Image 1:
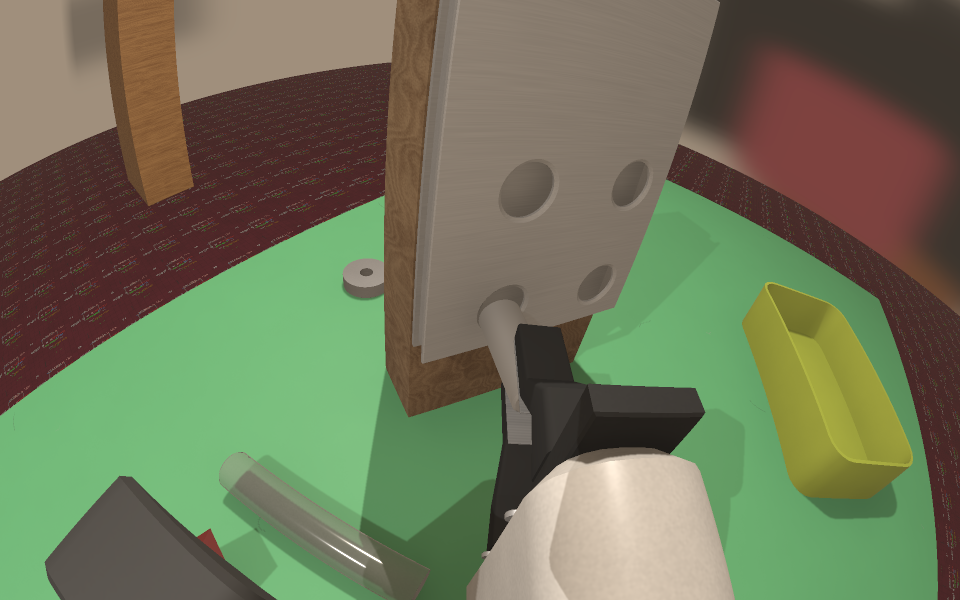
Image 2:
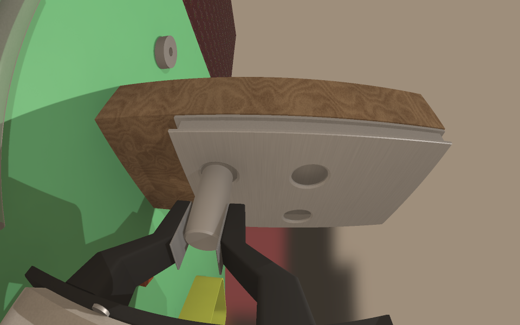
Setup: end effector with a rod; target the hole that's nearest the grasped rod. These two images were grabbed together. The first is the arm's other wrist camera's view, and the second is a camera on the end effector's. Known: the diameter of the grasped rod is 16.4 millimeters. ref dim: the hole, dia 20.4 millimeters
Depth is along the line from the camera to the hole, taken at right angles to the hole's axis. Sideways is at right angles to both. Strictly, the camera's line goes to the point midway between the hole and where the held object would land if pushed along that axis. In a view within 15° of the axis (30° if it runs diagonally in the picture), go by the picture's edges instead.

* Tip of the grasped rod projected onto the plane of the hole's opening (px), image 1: (495, 310)
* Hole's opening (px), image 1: (503, 308)
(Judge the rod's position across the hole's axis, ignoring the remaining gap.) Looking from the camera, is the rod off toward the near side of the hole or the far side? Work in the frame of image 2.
Near side
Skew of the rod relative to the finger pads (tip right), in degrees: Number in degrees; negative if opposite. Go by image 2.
-0.3
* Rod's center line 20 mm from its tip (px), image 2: (210, 204)
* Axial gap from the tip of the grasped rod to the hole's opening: 2.9 mm
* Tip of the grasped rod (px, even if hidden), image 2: (217, 175)
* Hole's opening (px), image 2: (218, 175)
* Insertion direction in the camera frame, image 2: [0.03, -0.78, 0.63]
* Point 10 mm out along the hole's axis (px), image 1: (516, 325)
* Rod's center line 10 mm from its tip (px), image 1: (507, 333)
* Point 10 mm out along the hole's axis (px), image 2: (216, 190)
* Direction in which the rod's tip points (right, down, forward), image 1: [-0.27, -0.64, 0.72]
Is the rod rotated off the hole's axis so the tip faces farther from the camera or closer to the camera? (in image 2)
Farther
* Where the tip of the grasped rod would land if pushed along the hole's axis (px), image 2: (218, 171)
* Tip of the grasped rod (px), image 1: (499, 314)
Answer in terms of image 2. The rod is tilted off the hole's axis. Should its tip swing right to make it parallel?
No
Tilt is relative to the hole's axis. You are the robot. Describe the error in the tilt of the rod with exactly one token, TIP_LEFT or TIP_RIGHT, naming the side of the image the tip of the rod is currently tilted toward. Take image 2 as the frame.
TIP_RIGHT
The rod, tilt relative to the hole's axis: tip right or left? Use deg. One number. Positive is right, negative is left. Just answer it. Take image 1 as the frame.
9.2
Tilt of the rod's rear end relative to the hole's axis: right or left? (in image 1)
Left
